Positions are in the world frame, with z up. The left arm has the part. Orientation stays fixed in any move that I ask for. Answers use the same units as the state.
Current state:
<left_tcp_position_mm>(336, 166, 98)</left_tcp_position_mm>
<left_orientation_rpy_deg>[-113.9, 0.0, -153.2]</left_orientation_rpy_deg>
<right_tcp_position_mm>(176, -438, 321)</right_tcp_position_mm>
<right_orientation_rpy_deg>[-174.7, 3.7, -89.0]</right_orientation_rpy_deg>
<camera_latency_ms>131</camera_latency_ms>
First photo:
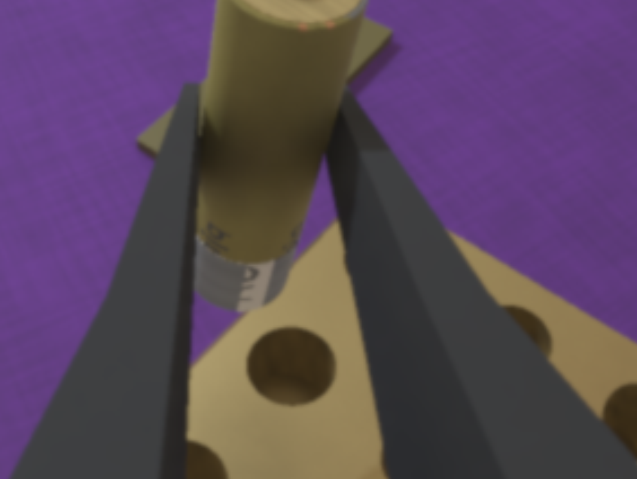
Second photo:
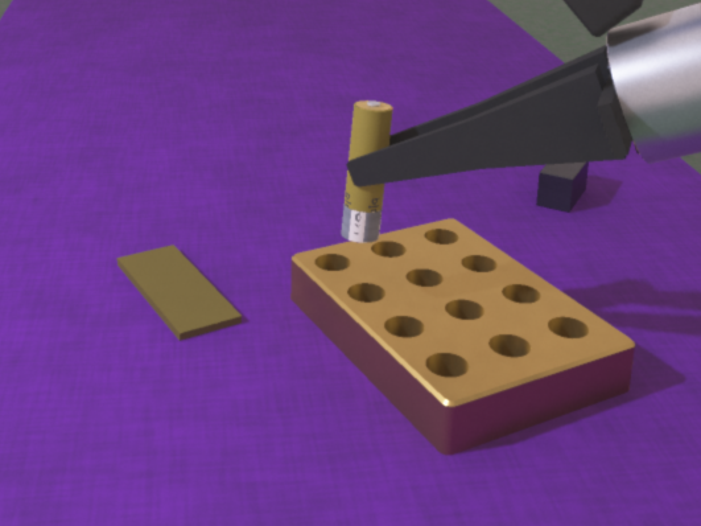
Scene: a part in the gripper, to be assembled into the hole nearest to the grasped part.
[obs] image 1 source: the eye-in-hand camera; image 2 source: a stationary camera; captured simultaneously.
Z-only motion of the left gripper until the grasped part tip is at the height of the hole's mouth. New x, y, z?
(336, 166, 61)

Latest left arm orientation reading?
[-113.9, 0.0, -153.2]
